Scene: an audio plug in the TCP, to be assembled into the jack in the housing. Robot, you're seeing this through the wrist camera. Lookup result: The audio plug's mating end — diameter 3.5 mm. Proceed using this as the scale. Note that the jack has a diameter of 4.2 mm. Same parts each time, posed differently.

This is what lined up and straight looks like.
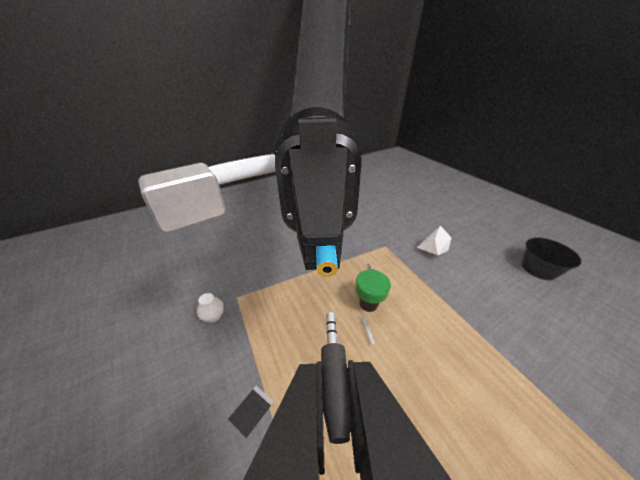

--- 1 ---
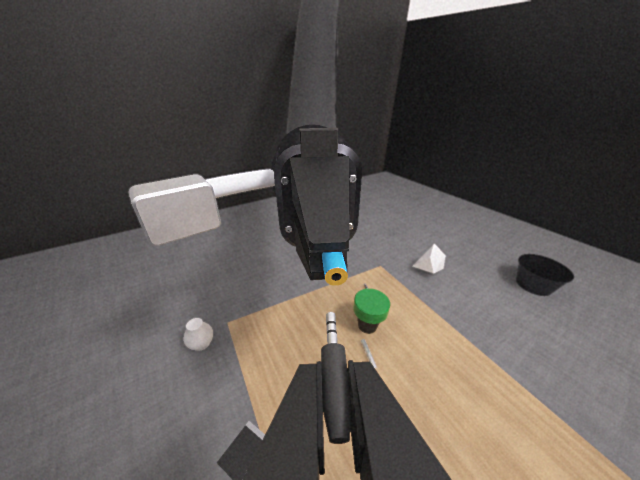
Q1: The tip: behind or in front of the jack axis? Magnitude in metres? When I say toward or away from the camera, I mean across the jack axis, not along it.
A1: behind, 0.0048 m
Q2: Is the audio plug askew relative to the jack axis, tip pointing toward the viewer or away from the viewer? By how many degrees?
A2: toward, 5.4°

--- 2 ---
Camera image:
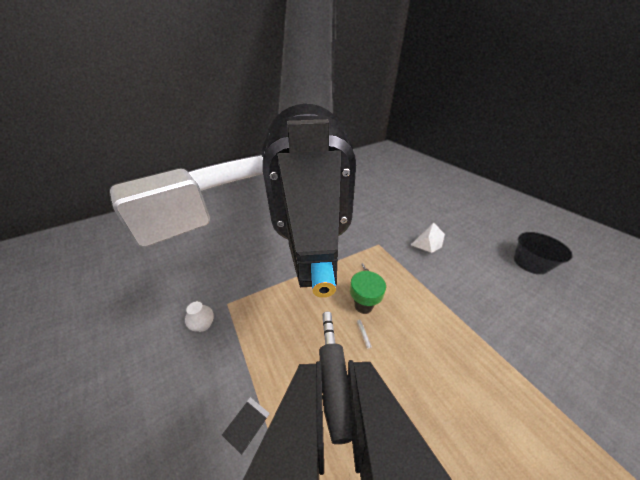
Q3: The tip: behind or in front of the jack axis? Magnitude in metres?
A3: 0.0000 m
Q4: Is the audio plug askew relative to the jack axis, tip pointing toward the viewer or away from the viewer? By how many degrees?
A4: 0.0°

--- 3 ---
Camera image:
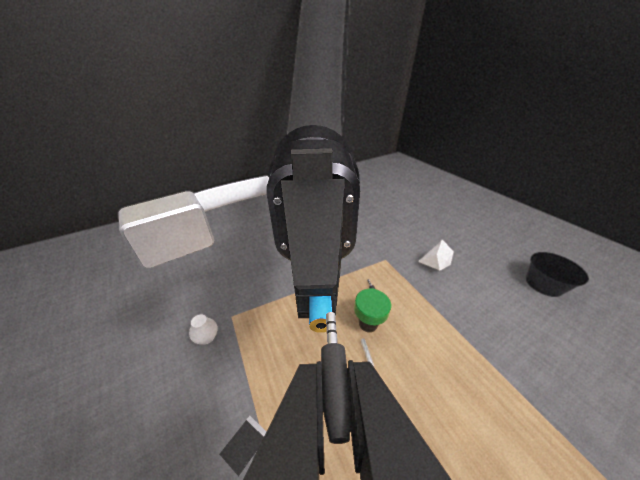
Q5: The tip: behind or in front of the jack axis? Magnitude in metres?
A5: in front, 0.0093 m
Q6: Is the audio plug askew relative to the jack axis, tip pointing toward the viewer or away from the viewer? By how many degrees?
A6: 0.0°

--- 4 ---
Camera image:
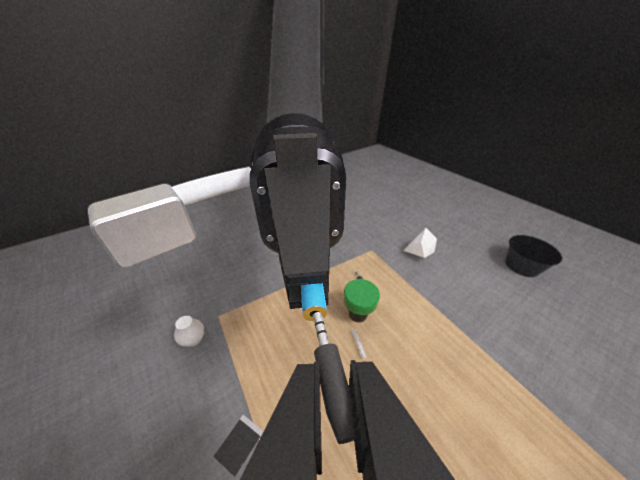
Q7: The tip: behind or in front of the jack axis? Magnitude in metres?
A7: in front, 0.0037 m
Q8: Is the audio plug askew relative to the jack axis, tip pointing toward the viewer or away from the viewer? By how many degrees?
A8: toward, 1.6°

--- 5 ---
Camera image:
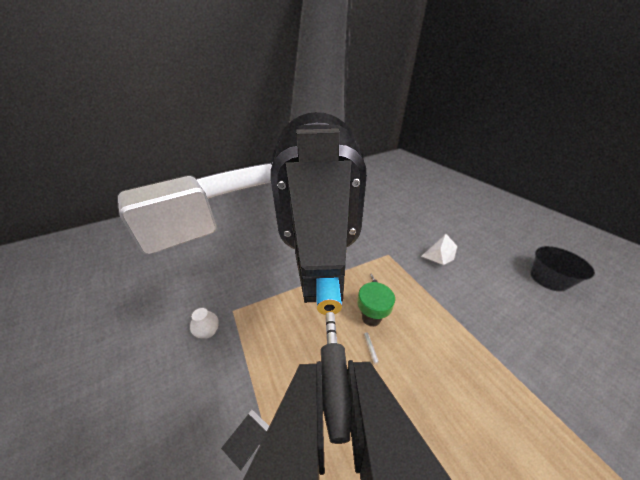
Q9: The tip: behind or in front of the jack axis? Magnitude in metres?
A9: in front, 0.0001 m
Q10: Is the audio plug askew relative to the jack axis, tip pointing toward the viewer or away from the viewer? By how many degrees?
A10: away, 0.2°

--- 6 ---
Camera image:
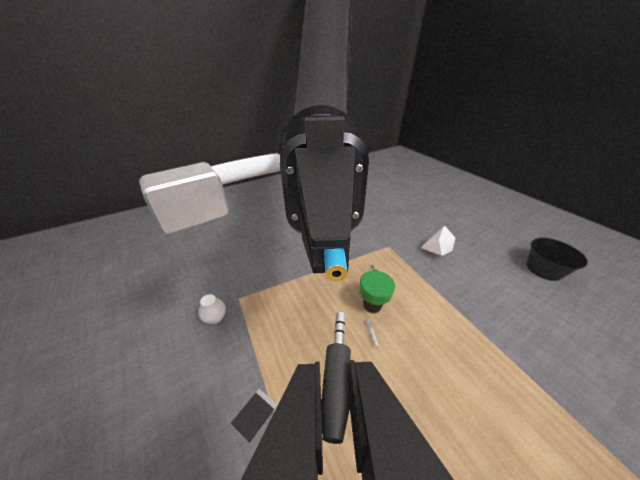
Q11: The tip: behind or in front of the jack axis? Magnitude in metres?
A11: behind, 0.0012 m

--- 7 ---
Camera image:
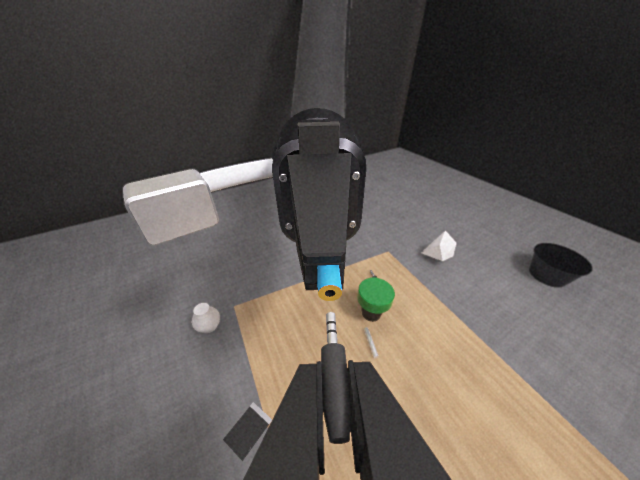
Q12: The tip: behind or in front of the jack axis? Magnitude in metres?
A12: behind, 0.0018 m
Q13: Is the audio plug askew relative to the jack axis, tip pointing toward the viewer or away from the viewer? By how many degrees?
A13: 0.0°
